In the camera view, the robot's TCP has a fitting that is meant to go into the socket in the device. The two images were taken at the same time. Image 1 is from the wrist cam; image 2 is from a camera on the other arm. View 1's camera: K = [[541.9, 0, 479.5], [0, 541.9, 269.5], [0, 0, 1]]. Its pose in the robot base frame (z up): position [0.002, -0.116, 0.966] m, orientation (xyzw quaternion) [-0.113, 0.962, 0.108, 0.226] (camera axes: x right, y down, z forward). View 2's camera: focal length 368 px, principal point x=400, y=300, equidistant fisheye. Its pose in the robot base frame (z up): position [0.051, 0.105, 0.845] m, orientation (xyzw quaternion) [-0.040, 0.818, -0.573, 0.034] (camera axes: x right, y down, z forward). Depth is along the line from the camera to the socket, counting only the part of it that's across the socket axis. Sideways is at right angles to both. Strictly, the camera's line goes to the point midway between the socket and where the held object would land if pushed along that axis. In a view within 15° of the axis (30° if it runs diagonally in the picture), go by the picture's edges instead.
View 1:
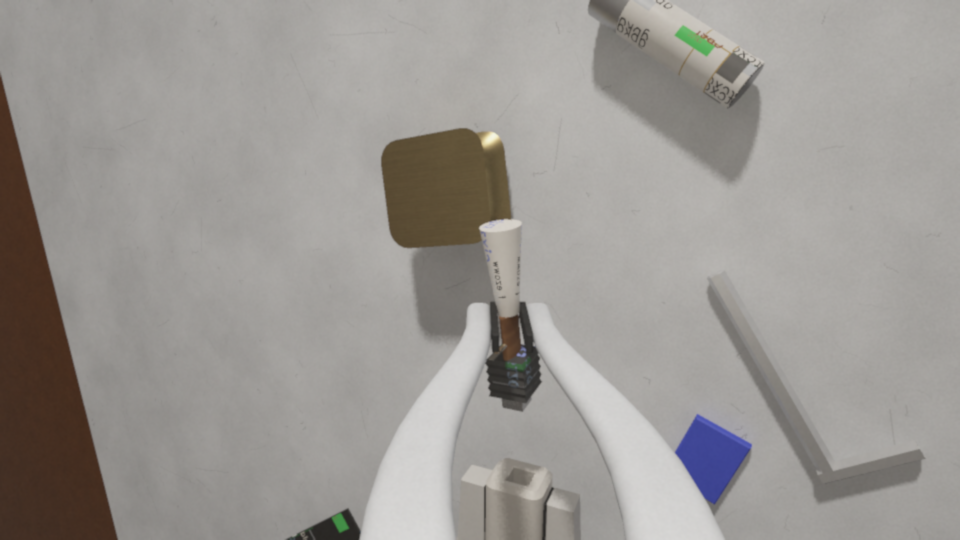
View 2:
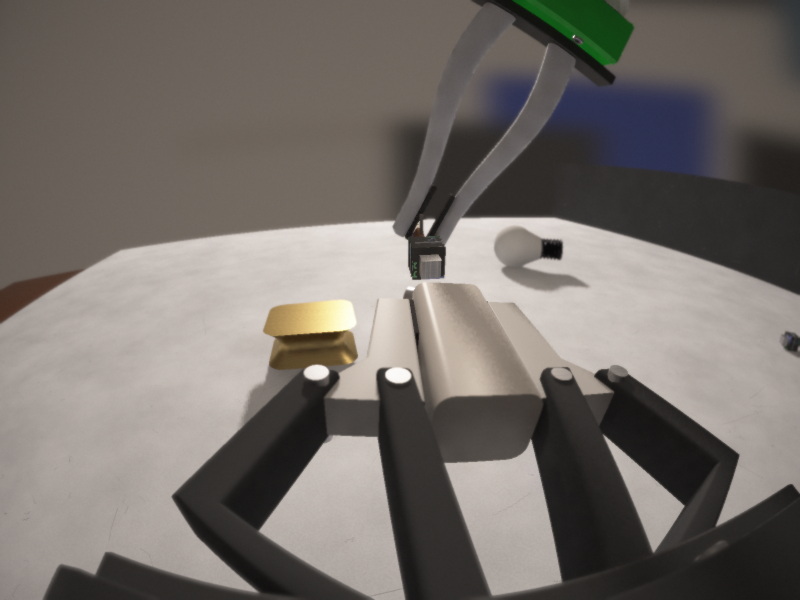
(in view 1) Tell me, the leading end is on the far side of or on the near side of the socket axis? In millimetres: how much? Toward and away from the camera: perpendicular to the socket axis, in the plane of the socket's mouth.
Near side, 0.3 mm

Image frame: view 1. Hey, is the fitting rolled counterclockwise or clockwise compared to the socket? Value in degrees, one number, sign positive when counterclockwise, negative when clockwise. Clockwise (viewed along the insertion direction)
-4

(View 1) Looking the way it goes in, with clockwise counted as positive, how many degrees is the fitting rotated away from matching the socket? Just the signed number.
+4

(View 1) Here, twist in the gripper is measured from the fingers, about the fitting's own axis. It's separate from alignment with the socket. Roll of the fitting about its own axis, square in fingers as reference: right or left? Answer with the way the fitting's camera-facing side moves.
Left

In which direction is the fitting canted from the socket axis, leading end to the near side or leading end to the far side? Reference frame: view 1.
Far side

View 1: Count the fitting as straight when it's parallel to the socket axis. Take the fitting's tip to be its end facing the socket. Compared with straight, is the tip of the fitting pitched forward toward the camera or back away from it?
The tip is pitched back away from the camera.

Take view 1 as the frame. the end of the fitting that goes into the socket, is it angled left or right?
right

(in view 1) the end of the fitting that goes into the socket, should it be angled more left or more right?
left
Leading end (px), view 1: x=517, y=404
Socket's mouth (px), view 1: x=520, y=476
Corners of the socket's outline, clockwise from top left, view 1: x=513, y=466, x=535, y=472, x=527, y=486, x=505, y=479
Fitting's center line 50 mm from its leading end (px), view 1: x=504, y=262
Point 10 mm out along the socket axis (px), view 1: x=521, y=451
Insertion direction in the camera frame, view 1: [0.00, 0.96, 0.27]
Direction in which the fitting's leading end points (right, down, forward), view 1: [0.10, 0.94, 0.32]
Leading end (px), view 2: x=431, y=270
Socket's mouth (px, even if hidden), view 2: x=447, y=304
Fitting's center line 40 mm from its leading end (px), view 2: x=415, y=233
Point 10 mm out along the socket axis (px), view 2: x=442, y=291
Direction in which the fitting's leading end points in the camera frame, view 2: [0.11, 0.50, -0.86]
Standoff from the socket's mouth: 28.1 mm
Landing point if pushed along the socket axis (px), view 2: x=442, y=301
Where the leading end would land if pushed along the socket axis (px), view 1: x=515, y=476

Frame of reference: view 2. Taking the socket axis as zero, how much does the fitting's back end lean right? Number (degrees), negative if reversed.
-2

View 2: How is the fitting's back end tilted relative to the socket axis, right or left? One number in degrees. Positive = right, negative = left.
-2
